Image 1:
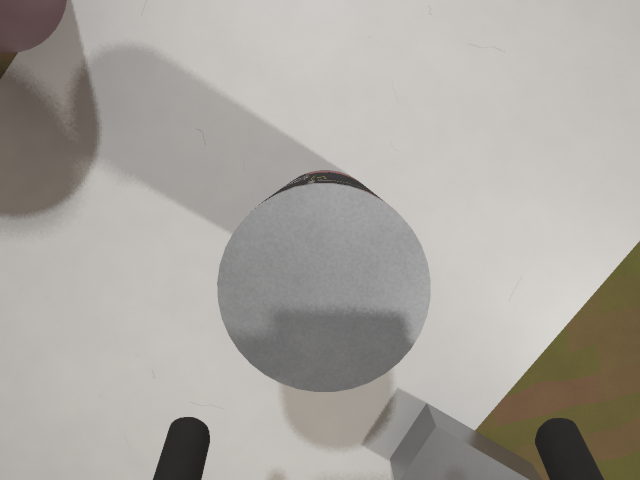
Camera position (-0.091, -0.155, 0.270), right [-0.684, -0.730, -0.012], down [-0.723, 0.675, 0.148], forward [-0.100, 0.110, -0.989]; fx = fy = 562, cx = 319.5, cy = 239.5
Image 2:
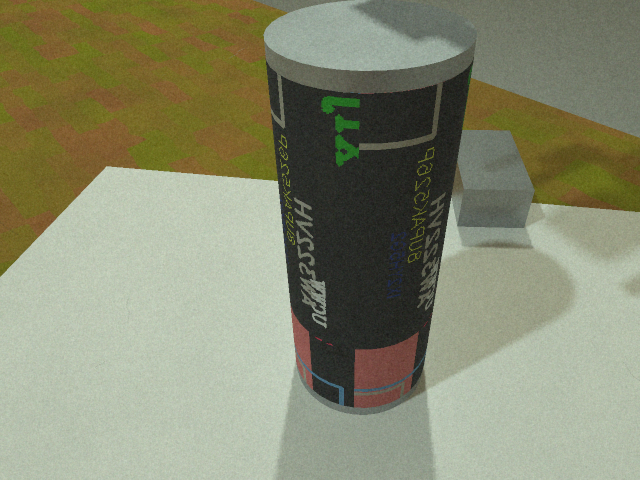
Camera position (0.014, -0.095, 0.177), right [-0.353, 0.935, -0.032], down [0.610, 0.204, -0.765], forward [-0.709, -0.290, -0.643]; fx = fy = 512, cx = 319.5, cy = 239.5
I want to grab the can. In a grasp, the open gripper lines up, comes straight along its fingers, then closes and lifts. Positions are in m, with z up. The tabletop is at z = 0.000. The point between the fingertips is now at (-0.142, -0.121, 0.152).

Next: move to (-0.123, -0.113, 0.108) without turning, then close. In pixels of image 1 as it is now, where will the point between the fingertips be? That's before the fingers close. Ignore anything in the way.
(298, 331)

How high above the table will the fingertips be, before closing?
0.108 m

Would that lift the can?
No.

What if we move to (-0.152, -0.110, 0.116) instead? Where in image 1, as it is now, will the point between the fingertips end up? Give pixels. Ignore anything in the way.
(355, 418)

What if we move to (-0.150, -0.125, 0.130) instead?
(398, 401)

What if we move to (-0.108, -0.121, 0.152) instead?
(266, 322)

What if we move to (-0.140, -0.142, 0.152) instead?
(437, 360)

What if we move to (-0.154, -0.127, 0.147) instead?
(422, 437)

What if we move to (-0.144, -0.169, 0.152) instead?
(543, 291)
